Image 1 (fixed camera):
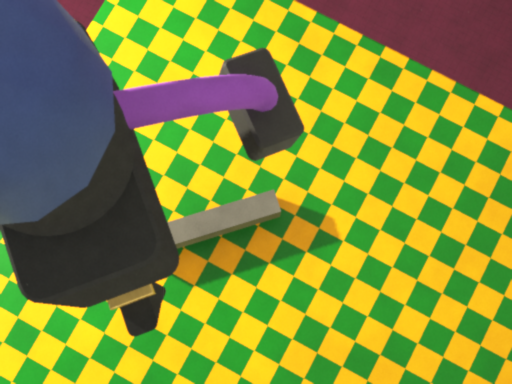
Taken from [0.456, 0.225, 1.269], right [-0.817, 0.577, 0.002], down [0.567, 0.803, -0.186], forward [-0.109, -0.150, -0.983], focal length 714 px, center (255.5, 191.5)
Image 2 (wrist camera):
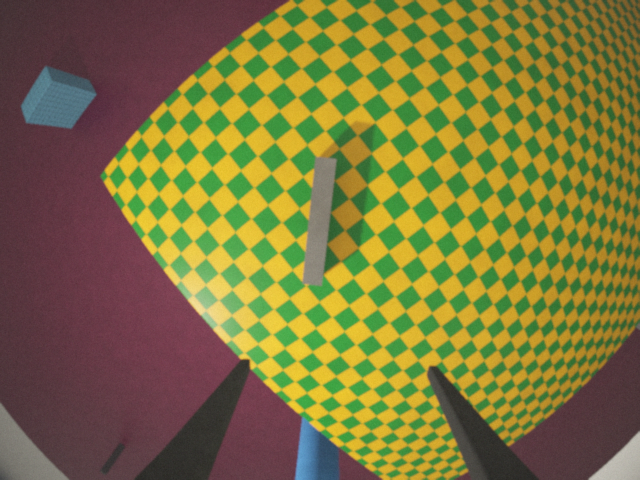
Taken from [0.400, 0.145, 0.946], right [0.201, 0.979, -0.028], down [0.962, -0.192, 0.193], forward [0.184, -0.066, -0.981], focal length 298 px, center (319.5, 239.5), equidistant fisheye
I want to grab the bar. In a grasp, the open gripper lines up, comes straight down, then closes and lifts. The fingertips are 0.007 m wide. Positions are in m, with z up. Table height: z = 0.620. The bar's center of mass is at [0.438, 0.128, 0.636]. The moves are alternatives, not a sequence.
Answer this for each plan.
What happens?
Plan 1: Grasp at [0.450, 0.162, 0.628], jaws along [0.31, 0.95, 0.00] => A finger hits the bar on the way in.
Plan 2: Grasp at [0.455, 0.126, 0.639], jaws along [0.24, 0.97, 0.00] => It's held firmly, and lifts cleanly.
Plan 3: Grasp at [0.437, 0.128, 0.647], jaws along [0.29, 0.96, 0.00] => It's held firmly, and lifts cleanly.
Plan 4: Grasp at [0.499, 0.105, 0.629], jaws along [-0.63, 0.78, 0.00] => It slips out as the fingers close.
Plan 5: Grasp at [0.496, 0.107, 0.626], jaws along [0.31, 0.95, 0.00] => It's held firmly, and lifts cleanly.
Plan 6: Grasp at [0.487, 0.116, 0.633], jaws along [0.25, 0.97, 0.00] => It's held firmly, and lifts cleanly.
